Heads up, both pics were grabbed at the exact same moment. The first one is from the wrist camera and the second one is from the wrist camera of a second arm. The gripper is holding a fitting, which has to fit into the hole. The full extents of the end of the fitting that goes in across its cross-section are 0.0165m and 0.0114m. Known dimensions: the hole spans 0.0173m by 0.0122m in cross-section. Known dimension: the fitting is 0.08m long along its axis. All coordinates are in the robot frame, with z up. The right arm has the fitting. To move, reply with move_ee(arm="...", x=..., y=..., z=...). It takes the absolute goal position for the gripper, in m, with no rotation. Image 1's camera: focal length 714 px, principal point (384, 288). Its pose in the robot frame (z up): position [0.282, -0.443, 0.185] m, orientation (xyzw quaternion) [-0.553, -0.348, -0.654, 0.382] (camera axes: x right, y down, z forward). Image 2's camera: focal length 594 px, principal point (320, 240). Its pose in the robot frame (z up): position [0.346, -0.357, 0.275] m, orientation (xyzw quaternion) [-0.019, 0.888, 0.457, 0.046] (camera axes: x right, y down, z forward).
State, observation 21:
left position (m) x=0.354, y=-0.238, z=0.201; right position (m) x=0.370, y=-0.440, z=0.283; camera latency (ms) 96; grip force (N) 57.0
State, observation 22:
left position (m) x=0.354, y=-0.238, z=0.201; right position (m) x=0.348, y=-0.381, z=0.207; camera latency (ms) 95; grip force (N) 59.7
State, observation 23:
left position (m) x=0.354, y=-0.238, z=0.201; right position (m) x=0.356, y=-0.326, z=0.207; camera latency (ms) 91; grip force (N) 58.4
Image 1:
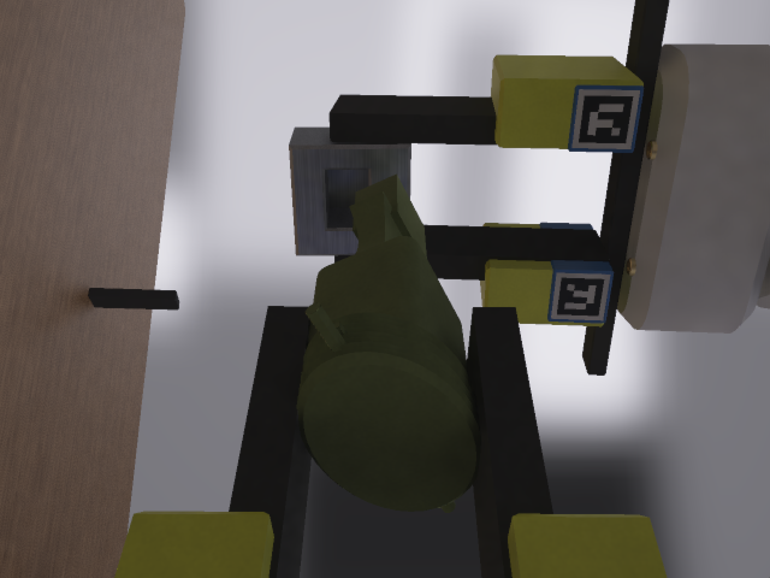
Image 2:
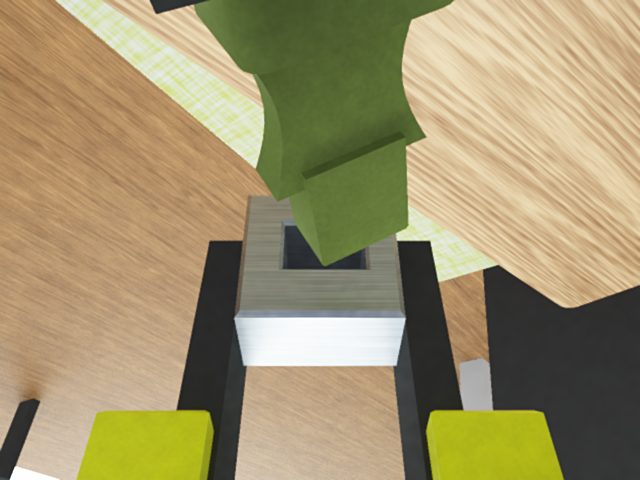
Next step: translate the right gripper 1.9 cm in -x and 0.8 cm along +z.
move_ee(arm="right", x=0.337, y=-0.326, z=0.215)
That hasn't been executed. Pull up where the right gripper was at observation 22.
x=0.348, y=-0.381, z=0.207
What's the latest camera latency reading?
91 ms
